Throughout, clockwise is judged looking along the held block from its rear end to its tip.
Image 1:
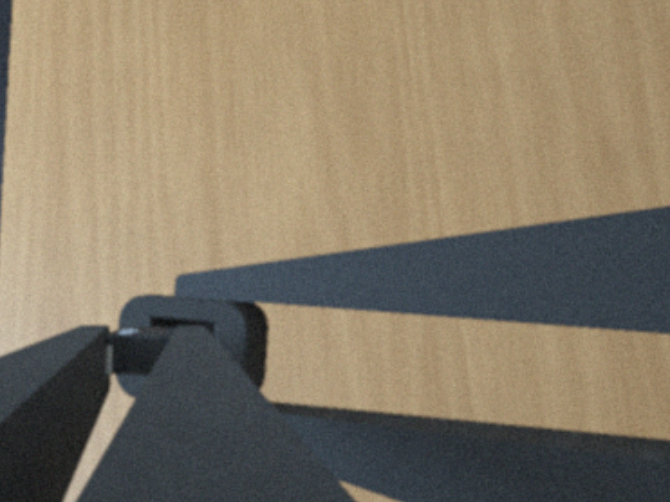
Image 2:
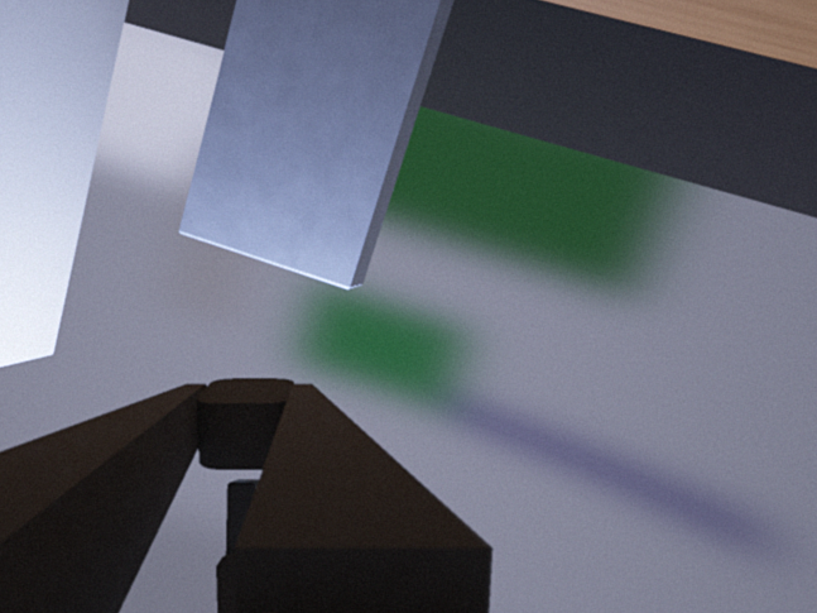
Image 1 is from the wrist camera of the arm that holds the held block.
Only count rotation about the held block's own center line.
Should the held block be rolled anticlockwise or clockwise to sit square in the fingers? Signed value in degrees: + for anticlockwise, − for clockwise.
0
